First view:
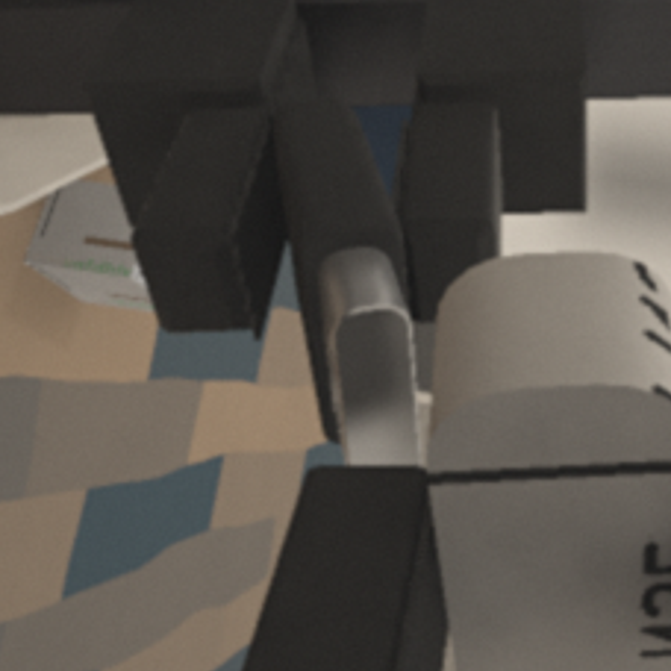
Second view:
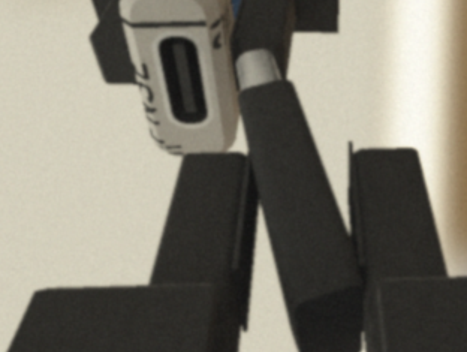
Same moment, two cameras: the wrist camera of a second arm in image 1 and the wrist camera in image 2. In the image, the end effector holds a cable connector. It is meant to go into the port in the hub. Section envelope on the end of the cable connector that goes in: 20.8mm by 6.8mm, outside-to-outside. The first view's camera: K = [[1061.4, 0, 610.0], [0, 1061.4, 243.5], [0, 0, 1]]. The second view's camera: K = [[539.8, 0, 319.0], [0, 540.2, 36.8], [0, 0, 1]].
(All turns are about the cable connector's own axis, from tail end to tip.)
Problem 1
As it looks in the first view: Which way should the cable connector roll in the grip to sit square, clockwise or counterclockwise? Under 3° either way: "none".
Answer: none
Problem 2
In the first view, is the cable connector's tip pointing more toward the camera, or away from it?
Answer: toward
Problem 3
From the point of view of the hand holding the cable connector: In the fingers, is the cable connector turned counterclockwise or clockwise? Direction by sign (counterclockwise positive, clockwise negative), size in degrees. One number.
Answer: 2
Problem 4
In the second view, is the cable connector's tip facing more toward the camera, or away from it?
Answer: away
